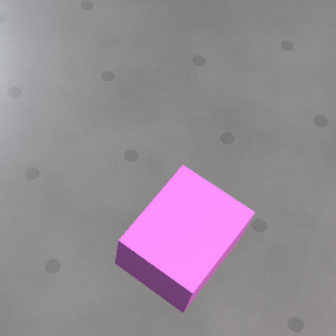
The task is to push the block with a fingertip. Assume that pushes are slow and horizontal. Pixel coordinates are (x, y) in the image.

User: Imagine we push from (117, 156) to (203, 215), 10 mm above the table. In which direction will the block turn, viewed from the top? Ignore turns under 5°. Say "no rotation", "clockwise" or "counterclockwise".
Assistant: clockwise
